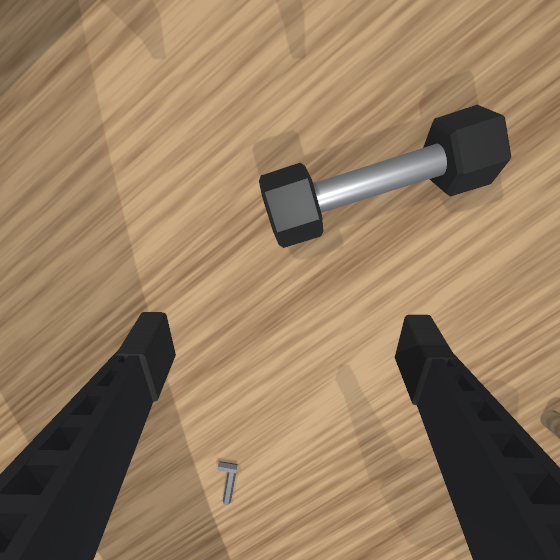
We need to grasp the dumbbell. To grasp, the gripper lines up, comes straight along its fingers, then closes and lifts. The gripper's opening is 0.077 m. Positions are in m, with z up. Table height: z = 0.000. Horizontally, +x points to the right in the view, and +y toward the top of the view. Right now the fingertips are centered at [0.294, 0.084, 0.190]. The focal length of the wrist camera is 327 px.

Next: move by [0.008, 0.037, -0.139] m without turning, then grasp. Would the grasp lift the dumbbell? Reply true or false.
false

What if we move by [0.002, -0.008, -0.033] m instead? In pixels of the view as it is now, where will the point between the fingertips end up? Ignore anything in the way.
[289, 325]

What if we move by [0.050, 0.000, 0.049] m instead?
[544, 432]

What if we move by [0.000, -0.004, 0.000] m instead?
[284, 346]

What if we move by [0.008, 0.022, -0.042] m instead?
[303, 256]
